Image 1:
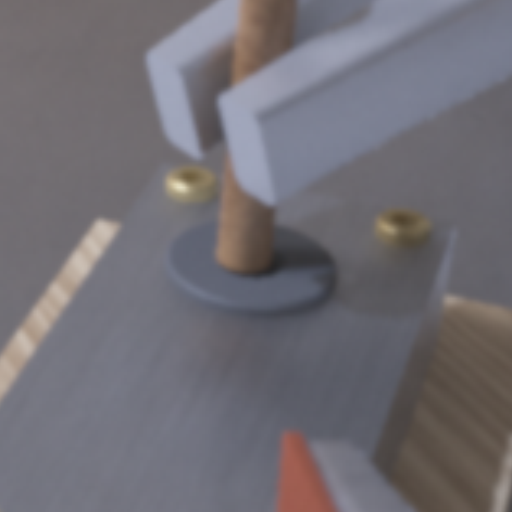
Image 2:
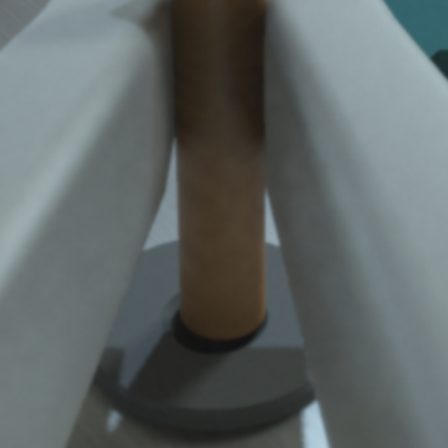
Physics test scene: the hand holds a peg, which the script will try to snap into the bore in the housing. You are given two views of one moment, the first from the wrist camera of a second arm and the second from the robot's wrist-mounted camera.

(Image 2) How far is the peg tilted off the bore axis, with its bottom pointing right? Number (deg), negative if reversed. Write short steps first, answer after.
Bottom at [222, 310]
20 mm back along its center line: [219, 86]
If it were straight, that would be at [219, 86]
The difference has a component of 0.4 px right
At about 14.76 px/mm, that's 0.4 / 14.76 = 0.0 mm
Its tail end leans asin(0.0 / 20) = 0° that way
=> 0
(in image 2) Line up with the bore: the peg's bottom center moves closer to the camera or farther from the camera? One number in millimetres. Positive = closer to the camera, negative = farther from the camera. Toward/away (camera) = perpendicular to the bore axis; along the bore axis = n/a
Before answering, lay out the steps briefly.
Image 2: bottom at [222, 310], bore at [214, 317]
Image 1: bottom at [244, 258], bore at [251, 260]
Let g be the gap along the axis, d the offset away from image 2's camera, and s the offset to the right in image 2
s ≈ 0.6 mm
In image 2 it looks 0.5 mm out along the axis: 0.75 g + 0.66 d = 0.5
In image 1 it looks 0.2 mm out along the axis: 0.86 g - 0.36 d + 0.36 s = 0.2
Solving: g = 0.2 mm, d = 0.5 mm
=> 0.5
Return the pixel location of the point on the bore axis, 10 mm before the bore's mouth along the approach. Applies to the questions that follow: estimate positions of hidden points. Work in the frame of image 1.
[258, 185]
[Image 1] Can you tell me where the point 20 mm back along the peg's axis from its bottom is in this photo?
[258, 105]
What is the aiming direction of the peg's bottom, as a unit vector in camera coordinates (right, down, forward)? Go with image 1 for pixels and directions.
[0.01, 0.89, 0.45]
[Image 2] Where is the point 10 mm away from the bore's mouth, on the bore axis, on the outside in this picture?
[212, 209]
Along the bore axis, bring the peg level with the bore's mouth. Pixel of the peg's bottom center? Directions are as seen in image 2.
[222, 312]
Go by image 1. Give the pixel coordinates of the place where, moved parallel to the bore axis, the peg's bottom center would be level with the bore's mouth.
[243, 259]
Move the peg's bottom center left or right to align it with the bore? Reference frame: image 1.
Right
